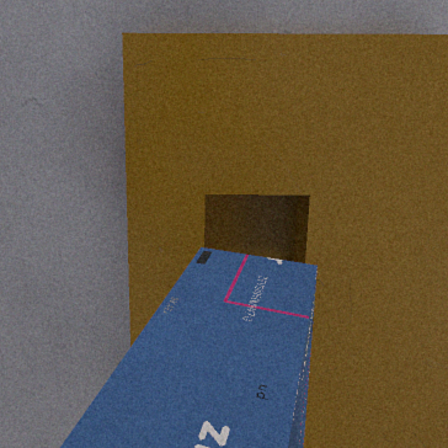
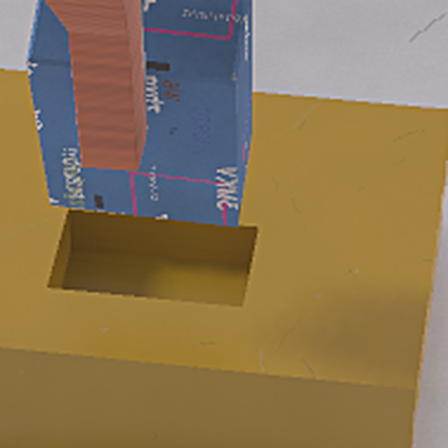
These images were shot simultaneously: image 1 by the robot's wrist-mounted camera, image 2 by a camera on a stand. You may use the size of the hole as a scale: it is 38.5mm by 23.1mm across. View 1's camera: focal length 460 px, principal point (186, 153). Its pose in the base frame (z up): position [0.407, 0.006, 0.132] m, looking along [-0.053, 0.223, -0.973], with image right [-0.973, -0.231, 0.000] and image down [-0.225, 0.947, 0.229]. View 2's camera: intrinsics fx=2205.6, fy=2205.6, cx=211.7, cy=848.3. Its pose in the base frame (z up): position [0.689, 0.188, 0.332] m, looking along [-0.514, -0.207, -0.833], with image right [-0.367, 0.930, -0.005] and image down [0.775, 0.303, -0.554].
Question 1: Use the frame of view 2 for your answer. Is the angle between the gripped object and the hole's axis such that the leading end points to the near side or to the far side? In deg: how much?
far side, 20 degrees

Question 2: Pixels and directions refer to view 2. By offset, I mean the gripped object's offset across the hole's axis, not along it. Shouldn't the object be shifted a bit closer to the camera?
No
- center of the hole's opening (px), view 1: (254, 274)
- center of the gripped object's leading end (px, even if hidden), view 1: (254, 342)
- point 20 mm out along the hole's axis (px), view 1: (269, 326)
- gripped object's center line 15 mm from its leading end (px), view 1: (234, 405)
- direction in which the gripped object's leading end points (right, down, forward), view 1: [0.33, -0.25, 0.91]
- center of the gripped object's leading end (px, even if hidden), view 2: (151, 170)
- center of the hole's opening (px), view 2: (153, 257)
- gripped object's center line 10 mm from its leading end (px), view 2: (149, 141)
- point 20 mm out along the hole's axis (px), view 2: (151, 175)
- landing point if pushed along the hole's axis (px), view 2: (155, 269)
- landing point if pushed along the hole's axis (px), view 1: (239, 277)
